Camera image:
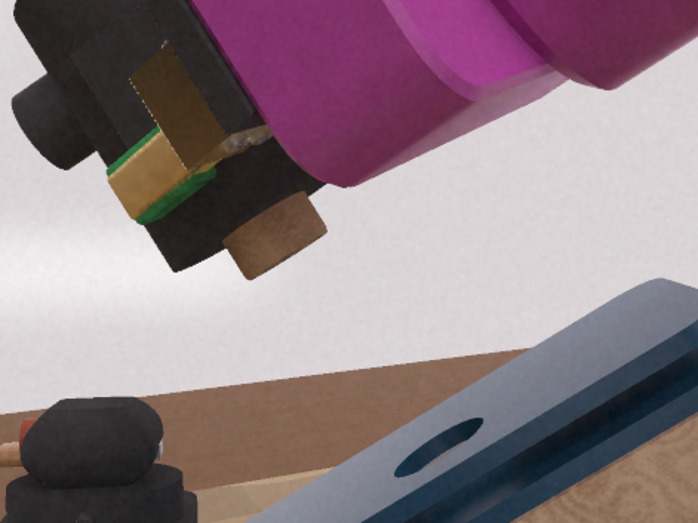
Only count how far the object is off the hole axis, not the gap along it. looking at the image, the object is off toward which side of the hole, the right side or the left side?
the left side
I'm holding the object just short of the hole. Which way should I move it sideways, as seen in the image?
Right.
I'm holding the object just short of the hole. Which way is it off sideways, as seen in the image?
Left.
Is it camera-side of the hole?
No.
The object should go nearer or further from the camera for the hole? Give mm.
Nearer, 3.1 mm.
